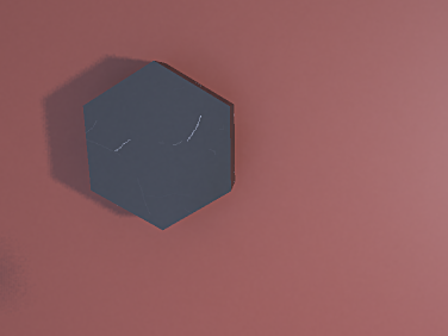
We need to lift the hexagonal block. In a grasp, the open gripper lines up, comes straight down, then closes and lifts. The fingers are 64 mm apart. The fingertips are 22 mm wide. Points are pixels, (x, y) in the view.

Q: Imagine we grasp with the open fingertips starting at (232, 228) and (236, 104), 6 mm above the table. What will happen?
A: A finger hits the hexagonal block on the way in.
